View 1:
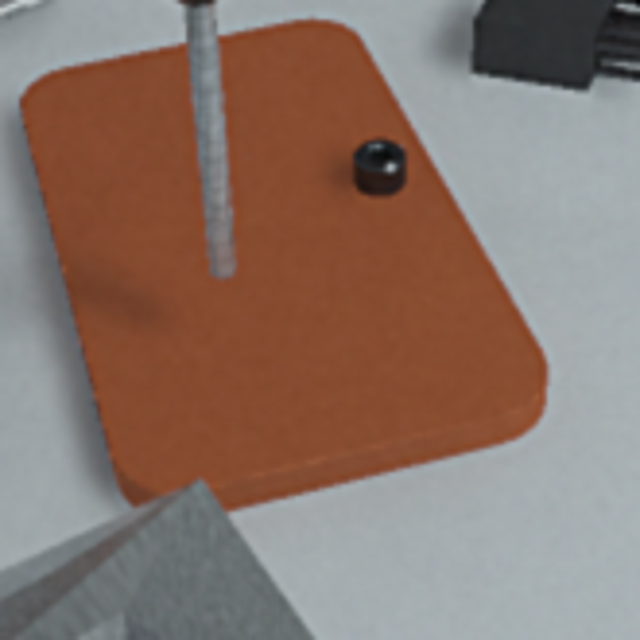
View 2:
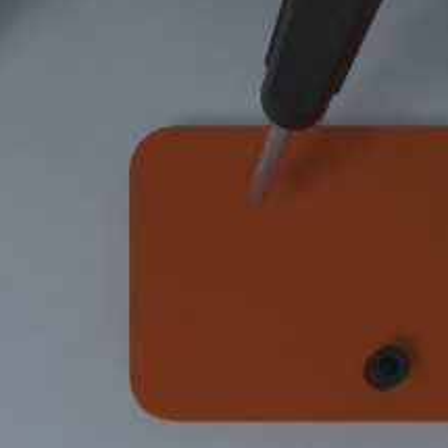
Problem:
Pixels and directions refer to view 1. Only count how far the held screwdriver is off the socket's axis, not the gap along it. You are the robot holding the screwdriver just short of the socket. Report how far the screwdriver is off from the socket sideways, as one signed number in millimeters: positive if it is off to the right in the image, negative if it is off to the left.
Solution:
-23.9 mm

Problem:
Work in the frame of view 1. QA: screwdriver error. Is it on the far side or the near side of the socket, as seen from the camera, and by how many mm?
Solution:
Near side, 35.3 mm

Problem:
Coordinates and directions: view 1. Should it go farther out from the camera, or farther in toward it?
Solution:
Farther out from the camera, 35.3 mm.
